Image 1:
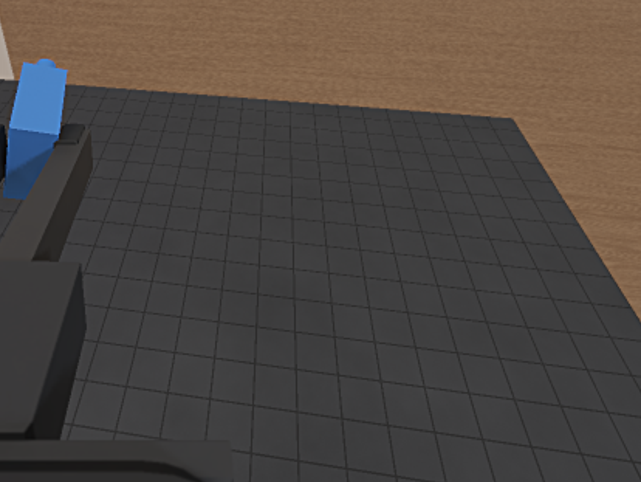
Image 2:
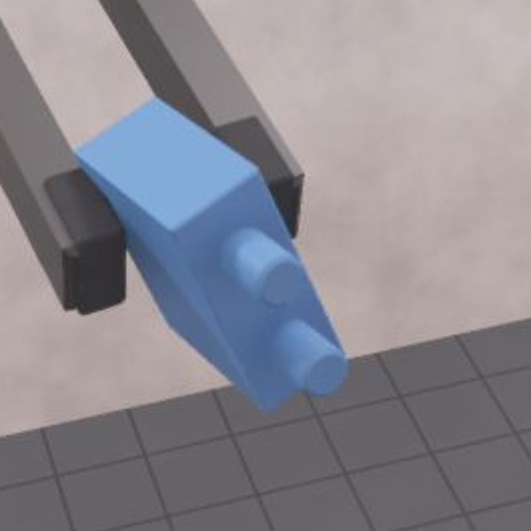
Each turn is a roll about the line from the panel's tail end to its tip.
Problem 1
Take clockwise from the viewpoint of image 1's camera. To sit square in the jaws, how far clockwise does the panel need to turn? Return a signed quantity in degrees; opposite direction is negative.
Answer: -17
